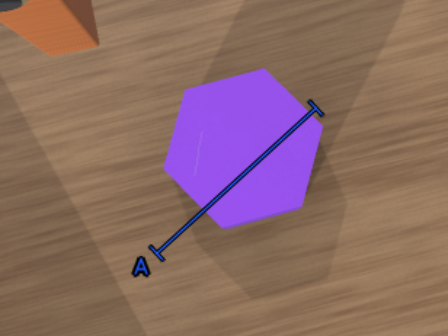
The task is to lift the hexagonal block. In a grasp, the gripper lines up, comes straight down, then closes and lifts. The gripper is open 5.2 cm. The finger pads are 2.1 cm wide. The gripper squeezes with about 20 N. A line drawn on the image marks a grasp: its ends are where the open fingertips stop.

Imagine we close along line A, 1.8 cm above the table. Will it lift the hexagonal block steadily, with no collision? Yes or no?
Yes
